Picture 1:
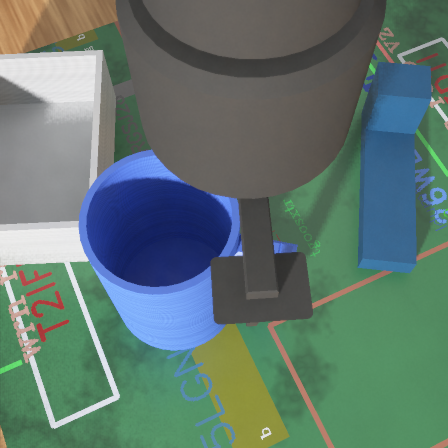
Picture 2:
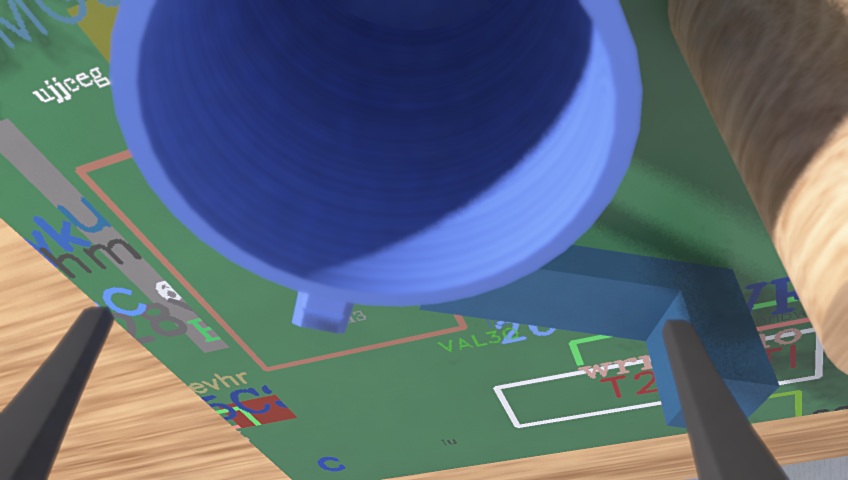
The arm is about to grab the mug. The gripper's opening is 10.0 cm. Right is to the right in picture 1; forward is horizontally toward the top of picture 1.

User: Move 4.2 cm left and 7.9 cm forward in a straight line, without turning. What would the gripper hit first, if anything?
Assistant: The cylinder
